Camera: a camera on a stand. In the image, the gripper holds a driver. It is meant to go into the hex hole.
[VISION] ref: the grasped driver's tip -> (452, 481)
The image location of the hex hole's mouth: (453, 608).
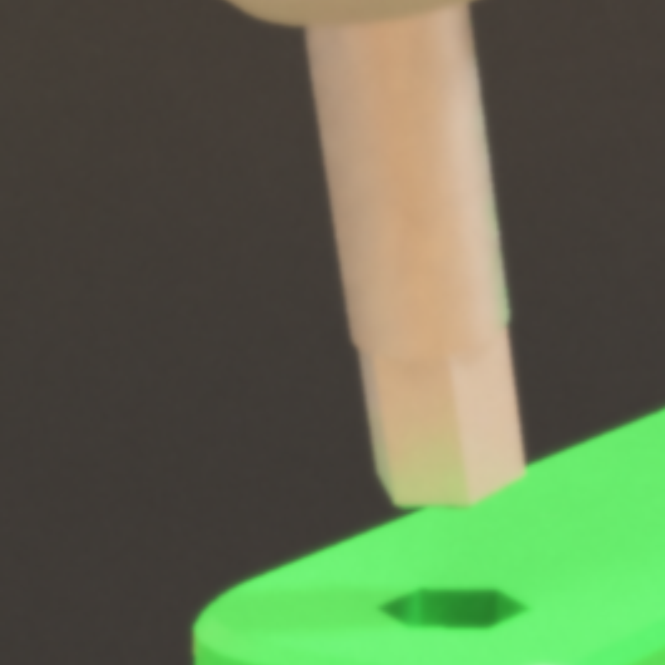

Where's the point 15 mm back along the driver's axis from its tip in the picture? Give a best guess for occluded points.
(418, 245)

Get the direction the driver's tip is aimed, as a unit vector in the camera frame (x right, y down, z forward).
[0.15, 0.88, 0.46]

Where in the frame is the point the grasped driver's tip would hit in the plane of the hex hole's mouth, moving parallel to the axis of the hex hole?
(453, 608)

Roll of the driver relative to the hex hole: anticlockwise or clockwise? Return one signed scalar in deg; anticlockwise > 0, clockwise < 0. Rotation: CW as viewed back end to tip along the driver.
-13

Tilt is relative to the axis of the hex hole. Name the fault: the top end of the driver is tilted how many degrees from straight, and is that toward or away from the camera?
11 degrees toward the camera

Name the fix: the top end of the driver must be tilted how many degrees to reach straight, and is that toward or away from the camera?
11 degrees away from the camera

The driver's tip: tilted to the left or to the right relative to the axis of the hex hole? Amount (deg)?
7° right

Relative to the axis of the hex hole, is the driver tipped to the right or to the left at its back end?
left

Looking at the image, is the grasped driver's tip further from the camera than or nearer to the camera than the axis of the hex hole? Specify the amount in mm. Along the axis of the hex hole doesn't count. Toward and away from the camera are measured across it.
0 mm
